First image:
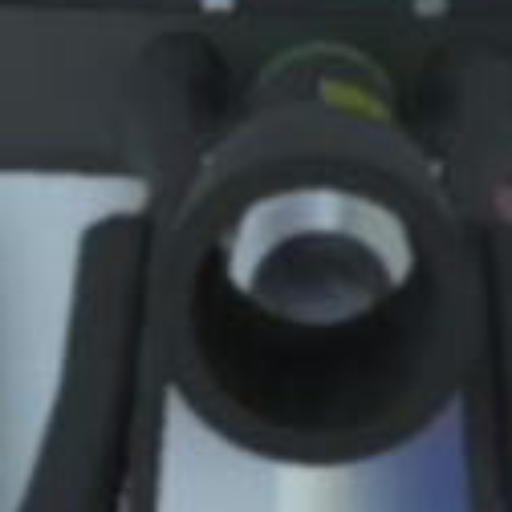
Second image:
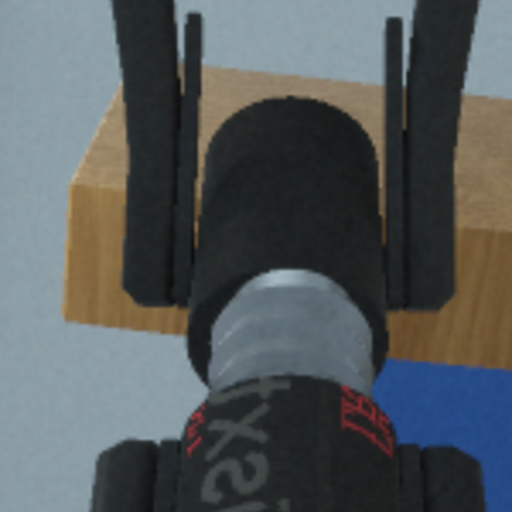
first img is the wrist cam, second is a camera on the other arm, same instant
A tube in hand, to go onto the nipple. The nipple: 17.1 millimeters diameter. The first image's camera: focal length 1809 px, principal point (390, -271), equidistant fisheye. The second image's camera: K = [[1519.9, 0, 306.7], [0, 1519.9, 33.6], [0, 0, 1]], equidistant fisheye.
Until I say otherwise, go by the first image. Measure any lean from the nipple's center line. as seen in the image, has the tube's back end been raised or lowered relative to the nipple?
it's been raised.
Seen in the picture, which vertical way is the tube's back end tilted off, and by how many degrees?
Up, 2.7°
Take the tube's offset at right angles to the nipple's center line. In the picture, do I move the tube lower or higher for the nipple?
Move it lower in the picture.
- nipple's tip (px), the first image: (321, 299)
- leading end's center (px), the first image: (317, 227)
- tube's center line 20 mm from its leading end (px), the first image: (316, 271)
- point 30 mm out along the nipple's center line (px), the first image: (321, 401)
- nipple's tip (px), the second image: (292, 315)
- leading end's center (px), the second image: (287, 347)
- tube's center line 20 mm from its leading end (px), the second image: (289, 239)
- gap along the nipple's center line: 2.6 mm
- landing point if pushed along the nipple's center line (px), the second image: (287, 363)
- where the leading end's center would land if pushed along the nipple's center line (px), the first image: (317, 221)
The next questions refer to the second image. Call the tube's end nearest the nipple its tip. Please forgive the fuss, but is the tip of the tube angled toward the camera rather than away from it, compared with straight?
Yes
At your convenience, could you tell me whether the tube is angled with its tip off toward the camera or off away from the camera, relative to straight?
Toward
